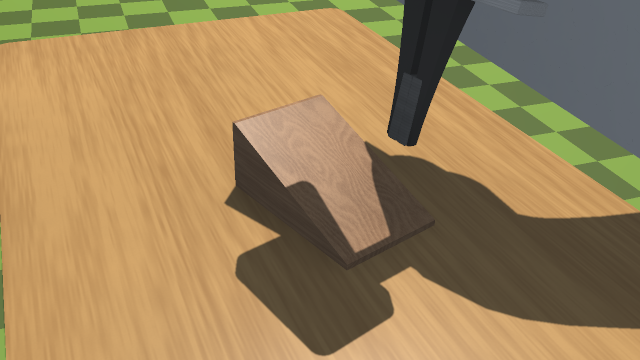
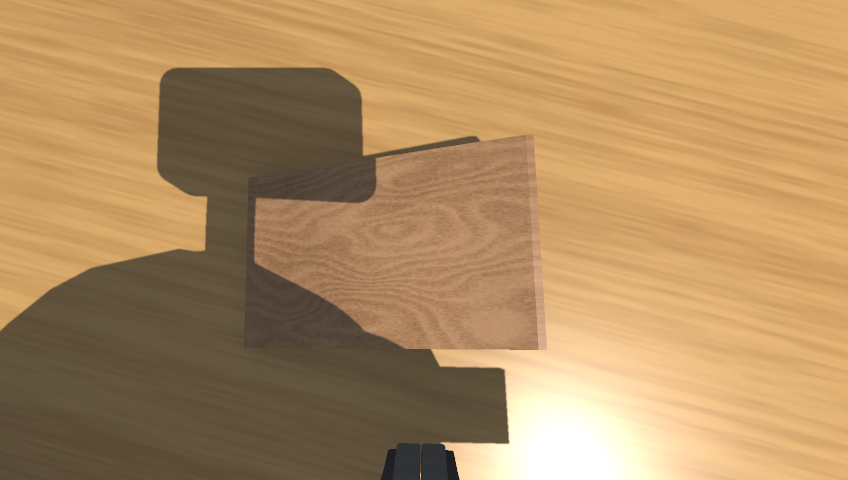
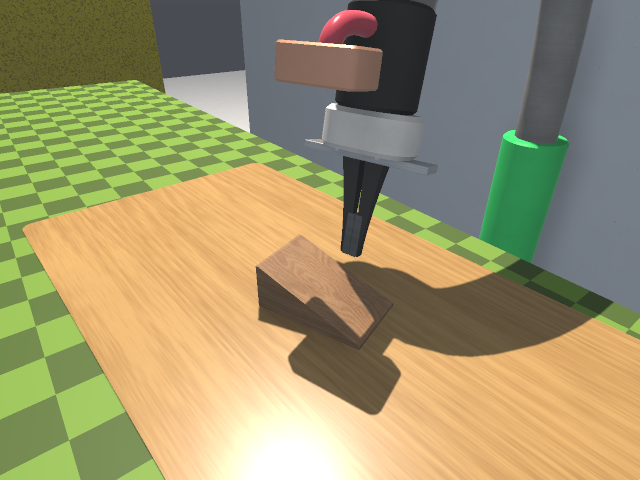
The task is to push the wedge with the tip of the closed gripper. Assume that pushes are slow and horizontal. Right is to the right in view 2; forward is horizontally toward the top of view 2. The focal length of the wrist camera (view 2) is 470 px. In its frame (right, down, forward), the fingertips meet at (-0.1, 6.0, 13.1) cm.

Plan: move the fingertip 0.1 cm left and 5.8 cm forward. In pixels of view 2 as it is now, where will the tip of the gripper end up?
(417, 251)

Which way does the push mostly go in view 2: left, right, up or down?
up

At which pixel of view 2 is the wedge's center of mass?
(418, 252)

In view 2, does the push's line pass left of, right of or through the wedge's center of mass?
Through it

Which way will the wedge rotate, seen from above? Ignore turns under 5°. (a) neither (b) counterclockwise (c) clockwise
a

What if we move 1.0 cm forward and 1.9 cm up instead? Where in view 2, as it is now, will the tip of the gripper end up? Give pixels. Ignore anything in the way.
(420, 435)
